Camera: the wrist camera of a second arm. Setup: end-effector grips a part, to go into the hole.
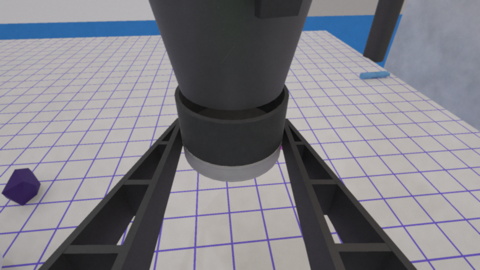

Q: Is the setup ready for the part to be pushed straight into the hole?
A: Yes. It's lined up and straight, so slide it straight in.
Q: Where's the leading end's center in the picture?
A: (231, 81)
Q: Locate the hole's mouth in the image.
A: (232, 89)
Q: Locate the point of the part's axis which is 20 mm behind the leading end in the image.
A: (231, 43)
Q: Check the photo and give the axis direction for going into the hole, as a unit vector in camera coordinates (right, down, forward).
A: [-0.01, 0.78, 0.63]
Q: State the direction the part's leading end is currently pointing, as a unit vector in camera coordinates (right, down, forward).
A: [-0.01, 0.78, 0.63]
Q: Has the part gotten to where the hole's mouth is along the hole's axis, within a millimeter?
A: no
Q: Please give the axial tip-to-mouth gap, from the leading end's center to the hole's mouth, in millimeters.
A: 4
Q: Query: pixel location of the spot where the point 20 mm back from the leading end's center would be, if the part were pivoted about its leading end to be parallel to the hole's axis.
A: (231, 43)
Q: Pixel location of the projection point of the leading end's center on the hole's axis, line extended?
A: (232, 82)
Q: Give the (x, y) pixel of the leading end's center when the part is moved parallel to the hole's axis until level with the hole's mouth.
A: (231, 88)
